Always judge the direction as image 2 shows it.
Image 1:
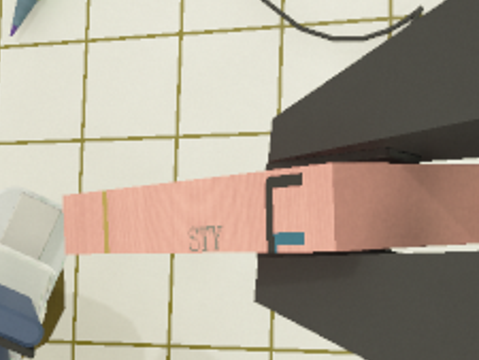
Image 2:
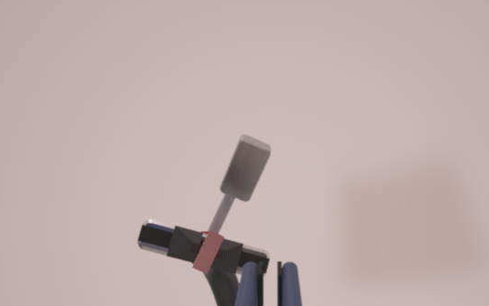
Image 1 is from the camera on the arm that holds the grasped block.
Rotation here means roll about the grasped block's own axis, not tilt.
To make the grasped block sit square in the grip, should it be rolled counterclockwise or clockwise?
counterclockwise
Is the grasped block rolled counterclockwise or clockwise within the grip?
clockwise
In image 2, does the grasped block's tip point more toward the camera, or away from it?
toward
